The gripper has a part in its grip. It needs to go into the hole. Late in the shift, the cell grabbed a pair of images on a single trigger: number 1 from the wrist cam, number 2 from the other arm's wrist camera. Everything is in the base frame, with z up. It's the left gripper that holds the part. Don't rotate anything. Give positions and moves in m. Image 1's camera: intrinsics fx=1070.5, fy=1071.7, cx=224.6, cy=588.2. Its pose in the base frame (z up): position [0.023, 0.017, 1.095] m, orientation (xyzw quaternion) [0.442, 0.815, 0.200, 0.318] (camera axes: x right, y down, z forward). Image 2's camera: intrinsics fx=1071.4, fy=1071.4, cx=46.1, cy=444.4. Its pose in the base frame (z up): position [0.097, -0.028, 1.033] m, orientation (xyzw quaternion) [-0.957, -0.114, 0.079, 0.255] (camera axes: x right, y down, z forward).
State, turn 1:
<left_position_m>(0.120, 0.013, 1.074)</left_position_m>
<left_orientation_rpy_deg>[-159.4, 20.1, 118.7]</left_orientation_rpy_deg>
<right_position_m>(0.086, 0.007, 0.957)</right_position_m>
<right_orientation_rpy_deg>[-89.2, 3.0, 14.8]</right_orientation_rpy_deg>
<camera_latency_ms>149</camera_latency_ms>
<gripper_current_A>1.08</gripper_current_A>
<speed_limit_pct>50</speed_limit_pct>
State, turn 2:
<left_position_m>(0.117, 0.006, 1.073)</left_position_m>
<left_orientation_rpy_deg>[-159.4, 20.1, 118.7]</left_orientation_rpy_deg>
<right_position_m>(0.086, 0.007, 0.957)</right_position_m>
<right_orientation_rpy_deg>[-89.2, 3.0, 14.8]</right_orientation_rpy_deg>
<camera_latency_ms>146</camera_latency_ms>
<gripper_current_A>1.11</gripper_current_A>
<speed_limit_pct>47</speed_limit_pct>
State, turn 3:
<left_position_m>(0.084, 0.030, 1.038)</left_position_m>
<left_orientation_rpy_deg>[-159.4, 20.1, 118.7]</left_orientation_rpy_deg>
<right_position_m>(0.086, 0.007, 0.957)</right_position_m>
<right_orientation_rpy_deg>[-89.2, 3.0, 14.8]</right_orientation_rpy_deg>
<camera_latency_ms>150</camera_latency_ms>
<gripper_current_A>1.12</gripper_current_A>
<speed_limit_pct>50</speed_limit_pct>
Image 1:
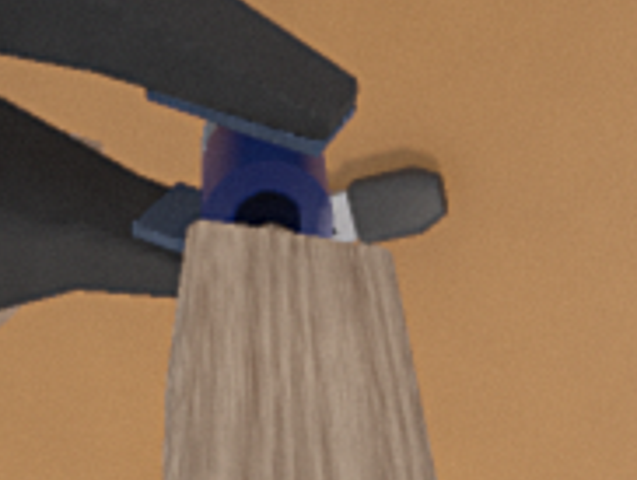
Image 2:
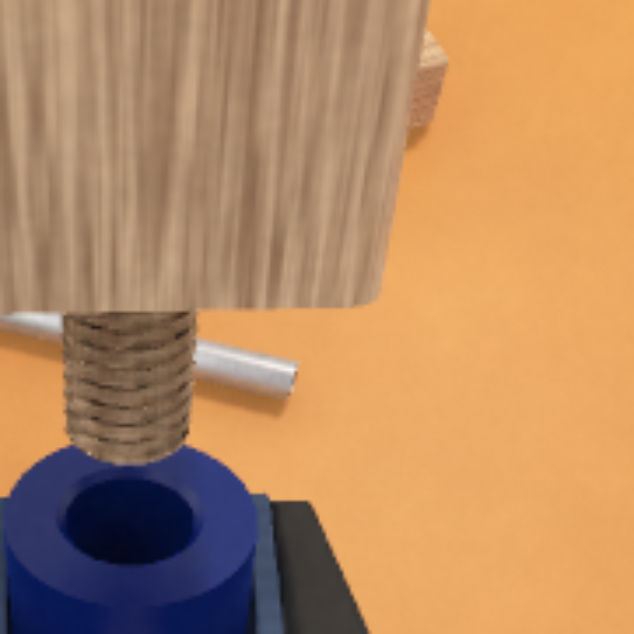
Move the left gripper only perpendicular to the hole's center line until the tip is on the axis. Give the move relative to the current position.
(0.000, 0.000, 0.000)
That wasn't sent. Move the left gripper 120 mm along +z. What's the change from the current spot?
(0.000, 0.000, 0.120)
